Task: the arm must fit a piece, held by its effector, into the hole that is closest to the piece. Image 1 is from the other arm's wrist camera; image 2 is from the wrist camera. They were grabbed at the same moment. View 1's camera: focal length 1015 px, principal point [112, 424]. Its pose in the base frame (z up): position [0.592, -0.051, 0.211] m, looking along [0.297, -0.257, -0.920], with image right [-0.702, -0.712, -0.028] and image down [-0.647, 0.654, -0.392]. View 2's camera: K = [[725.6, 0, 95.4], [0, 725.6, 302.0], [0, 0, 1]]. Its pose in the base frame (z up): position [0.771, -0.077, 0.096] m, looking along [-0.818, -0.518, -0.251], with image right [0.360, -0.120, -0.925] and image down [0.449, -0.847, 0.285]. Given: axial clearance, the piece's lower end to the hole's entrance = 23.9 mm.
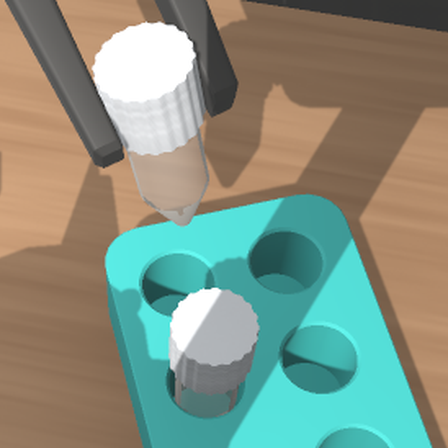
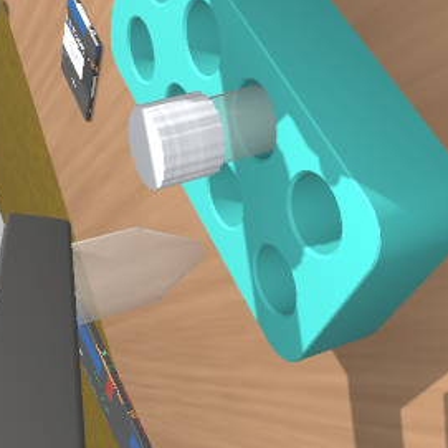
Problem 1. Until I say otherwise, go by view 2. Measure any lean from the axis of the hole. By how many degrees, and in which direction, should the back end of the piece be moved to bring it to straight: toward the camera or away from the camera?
11°, away from the camera
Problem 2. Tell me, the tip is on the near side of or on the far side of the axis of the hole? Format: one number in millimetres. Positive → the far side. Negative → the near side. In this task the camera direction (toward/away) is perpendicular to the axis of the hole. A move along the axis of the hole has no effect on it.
0.1
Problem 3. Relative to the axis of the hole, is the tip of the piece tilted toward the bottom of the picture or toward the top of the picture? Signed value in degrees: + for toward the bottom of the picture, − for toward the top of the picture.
1
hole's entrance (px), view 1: [178, 282]
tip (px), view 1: [183, 219]
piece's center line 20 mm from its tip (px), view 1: [166, 153]
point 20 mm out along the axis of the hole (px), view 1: [181, 230]
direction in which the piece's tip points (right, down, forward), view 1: [0.21, 0.41, 0.89]
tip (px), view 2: [199, 249]
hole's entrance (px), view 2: [312, 215]
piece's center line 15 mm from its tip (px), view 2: [128, 269]
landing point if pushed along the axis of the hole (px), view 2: [312, 215]
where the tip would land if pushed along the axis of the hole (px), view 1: [179, 282]
